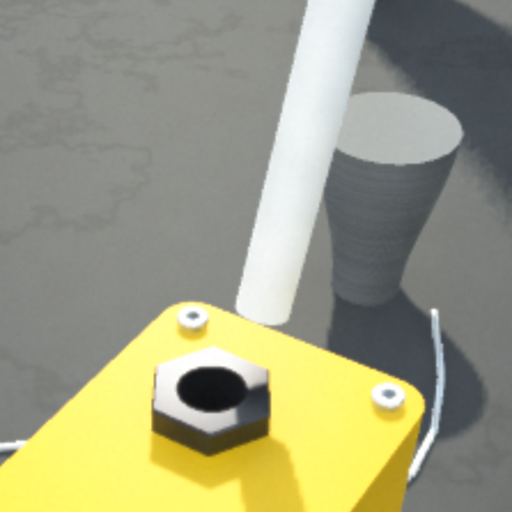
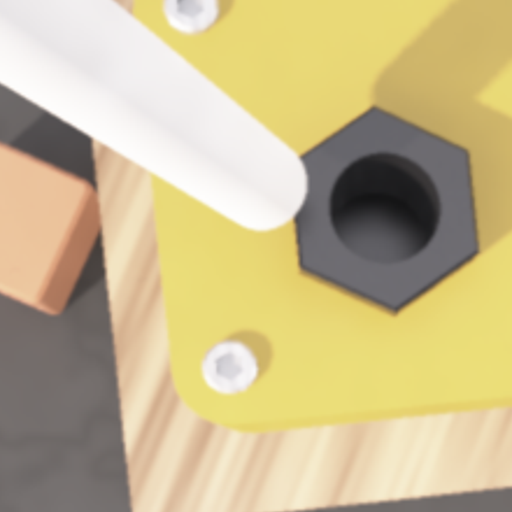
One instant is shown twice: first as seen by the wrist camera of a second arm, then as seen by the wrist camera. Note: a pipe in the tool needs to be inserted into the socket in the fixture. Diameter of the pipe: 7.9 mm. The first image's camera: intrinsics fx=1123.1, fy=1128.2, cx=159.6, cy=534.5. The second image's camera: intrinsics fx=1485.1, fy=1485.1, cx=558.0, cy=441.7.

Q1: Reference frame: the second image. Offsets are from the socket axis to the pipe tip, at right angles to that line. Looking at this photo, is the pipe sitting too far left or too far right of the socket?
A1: It's sitting too far left.
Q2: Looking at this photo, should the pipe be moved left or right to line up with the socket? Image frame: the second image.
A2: It should be moved right.
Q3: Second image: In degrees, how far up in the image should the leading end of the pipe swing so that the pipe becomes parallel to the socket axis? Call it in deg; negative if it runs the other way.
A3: 1.3
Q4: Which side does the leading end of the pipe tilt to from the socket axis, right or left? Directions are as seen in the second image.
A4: Right
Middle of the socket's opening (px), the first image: (211, 388)
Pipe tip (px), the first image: (262, 311)
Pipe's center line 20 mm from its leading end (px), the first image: (296, 178)
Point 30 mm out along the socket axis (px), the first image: (218, 207)
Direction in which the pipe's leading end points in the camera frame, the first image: [-0.18, 0.78, 0.60]
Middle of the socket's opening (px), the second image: (385, 208)
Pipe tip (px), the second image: (262, 184)
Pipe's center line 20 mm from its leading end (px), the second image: (183, 128)
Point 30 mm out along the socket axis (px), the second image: (402, 139)
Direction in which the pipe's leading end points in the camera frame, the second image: [0.10, 0.04, 0.99]
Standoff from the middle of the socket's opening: 0.8 cm
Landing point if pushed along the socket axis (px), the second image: (265, 199)
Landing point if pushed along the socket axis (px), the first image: (259, 352)
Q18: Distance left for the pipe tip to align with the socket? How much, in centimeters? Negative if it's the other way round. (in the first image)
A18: 0.7
